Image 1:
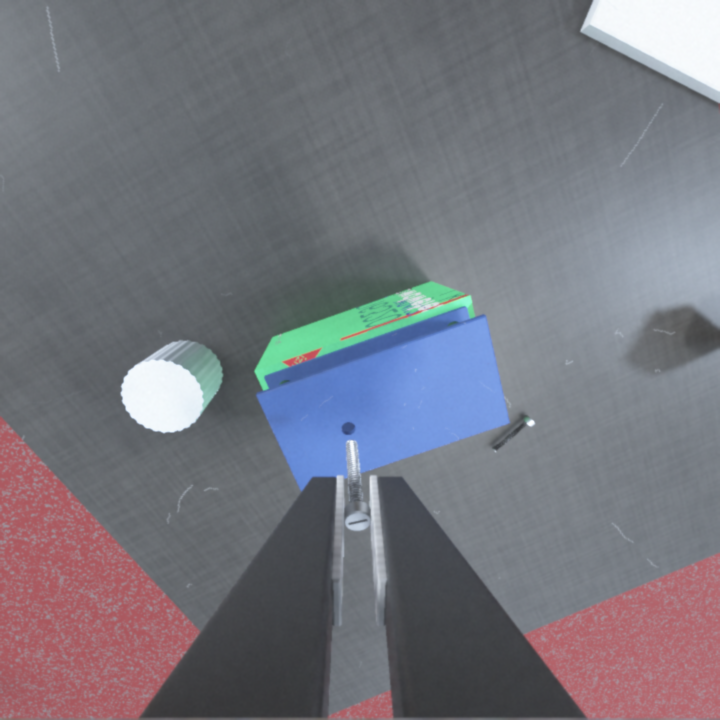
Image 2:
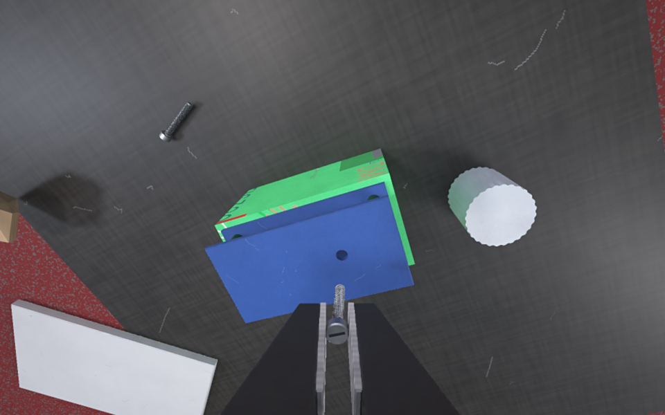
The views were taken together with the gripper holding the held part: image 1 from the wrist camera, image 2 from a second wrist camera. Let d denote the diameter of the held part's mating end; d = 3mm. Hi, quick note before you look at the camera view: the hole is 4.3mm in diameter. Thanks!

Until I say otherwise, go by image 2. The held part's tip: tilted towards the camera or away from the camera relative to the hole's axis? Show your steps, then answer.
If it were straight, the held part would be seen about 37° from end-on
It's seen about 27° from end-on
Its rear end leans 37 - 27 = 10° towards the camera, so its tip points away from the camera
Final answer: Away
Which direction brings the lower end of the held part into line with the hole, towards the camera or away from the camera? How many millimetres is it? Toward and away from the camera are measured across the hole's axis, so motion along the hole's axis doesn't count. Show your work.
Image 2: tip at x=340, y=288, hole at x=341, y=255
Image 1: tip at x=351, y=443, hole at x=348, y=428
Let g be the gap along the axis, d the offset away from image 2's camera, and s the offset to the right in image 2
s ≈ 0.3 mm
In image 2 it looks 10.1 mm out along the axis: 0.52 g + 0.86 d = 10.1
In image 1 it looks 3.9 mm out along the axis: 0.48 g - 0.87 d - 0.15 s = 3.9
Solving: g = 14.1 mm, d = 3.2 mm
Final answer: 3.2 mm towards
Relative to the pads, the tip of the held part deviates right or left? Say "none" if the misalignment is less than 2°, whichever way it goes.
Right
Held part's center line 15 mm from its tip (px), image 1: x=355, y=489
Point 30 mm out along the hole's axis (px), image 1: x=357, y=495
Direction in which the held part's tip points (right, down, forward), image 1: [-0.06, -0.47, 0.88]
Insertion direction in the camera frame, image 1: [-0.07, -0.31, 0.95]
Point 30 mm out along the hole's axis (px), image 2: x=336, y=316
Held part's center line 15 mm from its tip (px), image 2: x=338, y=315
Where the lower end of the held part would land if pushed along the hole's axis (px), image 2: x=342, y=263
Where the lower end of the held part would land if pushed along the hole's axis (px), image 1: x=348, y=418
